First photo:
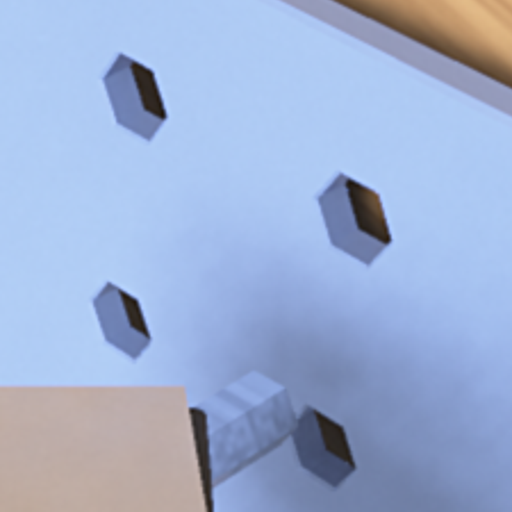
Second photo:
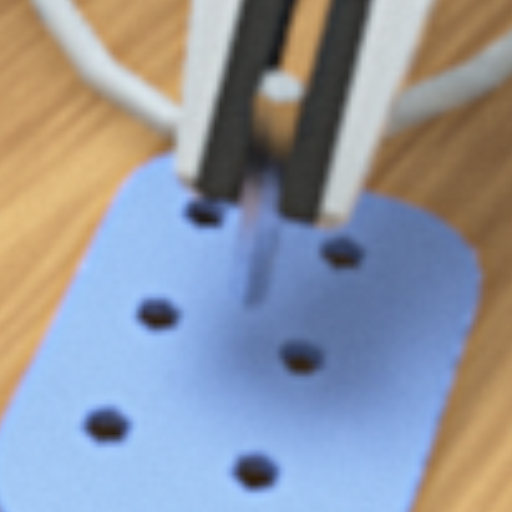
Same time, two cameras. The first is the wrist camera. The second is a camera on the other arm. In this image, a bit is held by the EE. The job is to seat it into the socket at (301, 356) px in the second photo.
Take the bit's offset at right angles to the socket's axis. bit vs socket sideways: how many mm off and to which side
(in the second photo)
7.5 mm, left

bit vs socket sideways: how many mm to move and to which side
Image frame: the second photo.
7.5 mm, right

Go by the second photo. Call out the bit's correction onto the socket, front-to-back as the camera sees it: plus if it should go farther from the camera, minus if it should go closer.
-2.0 mm
